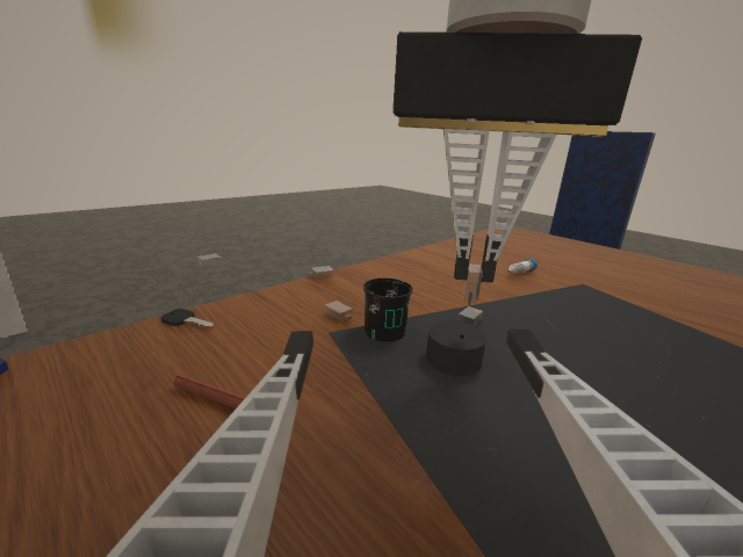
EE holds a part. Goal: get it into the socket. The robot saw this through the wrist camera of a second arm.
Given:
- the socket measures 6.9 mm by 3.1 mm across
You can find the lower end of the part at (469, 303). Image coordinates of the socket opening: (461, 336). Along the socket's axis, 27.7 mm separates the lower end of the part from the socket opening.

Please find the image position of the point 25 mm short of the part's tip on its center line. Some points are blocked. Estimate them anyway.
(474, 272)

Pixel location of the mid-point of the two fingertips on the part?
(473, 279)

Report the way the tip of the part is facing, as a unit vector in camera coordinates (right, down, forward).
[-0.04, 0.91, 0.40]

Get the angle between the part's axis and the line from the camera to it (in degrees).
64.0°

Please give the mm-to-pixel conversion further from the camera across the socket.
0.6

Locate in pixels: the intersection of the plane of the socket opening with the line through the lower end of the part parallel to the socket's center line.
(463, 336)

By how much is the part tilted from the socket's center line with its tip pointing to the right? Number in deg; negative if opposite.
-0.5

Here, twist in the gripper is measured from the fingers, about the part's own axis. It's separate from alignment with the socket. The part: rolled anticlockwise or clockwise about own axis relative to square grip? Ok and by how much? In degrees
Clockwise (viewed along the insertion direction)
Unclear from this view: somewhere between 43.0° clockwise and 22.0° anticlockwise. I'd look again from closer, or from another side.

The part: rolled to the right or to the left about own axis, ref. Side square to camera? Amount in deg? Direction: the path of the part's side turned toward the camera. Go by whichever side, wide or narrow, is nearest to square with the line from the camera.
Hard to tell from this view: probably between 1.0° left and 63.0° right. I'd look again from closer, or from another side.

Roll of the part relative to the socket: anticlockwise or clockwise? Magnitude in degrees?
Unclear from this view: somewhere between 10.0° clockwise and 54.0° anticlockwise. I'd look again from closer, or from another side.

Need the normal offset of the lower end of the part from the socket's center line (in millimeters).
1.6 mm
